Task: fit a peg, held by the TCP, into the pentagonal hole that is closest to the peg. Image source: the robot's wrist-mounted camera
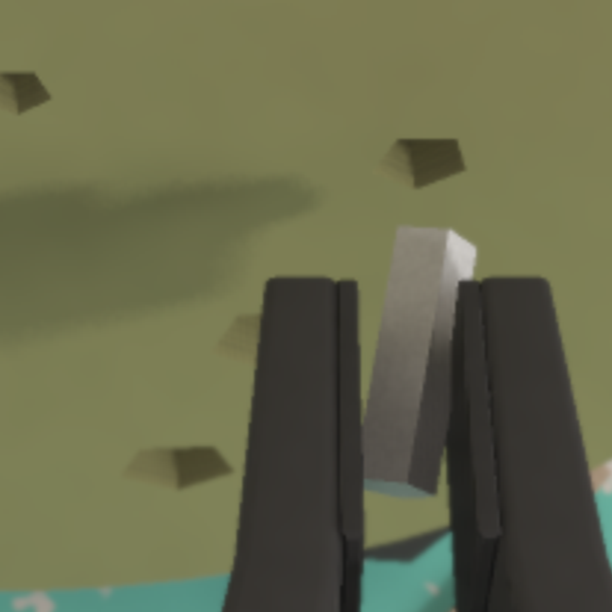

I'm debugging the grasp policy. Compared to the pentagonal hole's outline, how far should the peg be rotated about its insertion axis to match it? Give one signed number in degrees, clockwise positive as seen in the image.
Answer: 22°

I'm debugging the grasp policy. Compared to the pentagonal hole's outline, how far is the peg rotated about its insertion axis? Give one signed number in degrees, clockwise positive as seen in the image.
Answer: -22°

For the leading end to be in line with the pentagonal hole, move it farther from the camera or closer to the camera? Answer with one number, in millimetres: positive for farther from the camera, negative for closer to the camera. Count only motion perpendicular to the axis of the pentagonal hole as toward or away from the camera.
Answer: +2.1

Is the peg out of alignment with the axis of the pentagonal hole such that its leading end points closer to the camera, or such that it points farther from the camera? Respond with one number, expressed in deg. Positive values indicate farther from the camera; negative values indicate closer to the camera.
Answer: -10
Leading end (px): x=432, y=240
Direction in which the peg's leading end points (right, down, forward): [0.17, -0.96, 0.23]
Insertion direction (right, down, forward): [-0.08, -0.90, 0.43]
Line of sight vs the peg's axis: 71 deg
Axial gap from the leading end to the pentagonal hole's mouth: 10.4 mm
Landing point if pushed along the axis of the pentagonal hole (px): x=421, y=150
